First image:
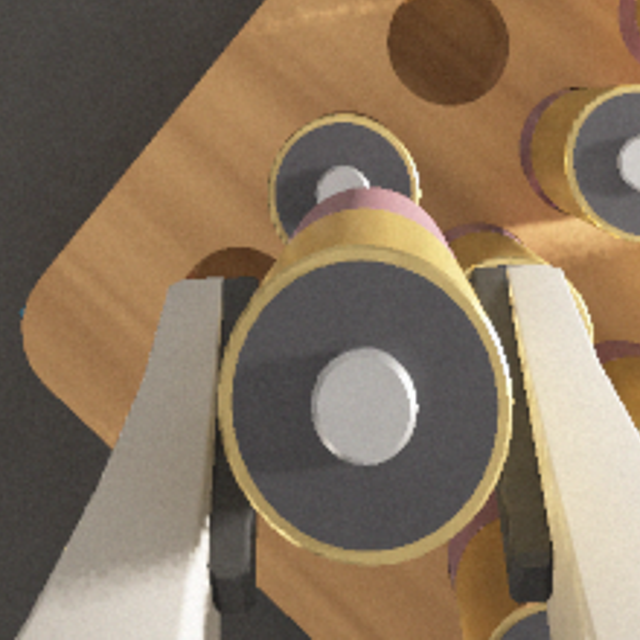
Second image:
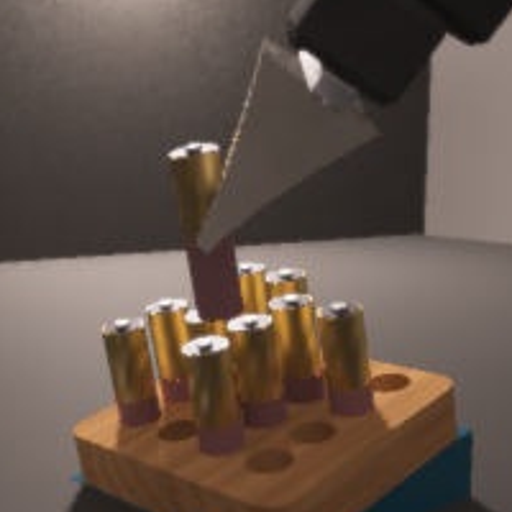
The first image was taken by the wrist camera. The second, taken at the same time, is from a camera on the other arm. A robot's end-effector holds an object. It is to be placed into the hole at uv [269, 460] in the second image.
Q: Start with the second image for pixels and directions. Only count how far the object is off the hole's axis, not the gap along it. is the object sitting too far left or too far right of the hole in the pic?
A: too far left
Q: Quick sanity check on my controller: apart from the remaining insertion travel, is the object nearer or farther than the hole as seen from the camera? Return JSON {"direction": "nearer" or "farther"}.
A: {"direction": "farther"}
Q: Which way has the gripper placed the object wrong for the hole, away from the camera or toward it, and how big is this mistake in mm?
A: Away from the camera, 15.8 mm.
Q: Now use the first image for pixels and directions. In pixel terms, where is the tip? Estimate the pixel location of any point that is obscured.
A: (368, 274)
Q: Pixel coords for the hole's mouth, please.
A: (238, 314)
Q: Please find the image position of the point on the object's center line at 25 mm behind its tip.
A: (366, 320)
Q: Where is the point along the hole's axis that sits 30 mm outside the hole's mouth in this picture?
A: (210, 363)
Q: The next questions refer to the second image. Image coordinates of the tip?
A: (221, 313)
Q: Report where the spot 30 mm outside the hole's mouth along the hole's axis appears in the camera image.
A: (254, 367)
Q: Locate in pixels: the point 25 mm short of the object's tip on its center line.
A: (207, 234)
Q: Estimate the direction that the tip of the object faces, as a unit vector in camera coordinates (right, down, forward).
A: [0.17, 0.94, 0.28]
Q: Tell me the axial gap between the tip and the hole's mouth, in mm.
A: 42.1
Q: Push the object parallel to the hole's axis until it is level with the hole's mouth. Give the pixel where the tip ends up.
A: (242, 439)
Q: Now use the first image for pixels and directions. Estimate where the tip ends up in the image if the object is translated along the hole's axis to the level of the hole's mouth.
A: (364, 229)
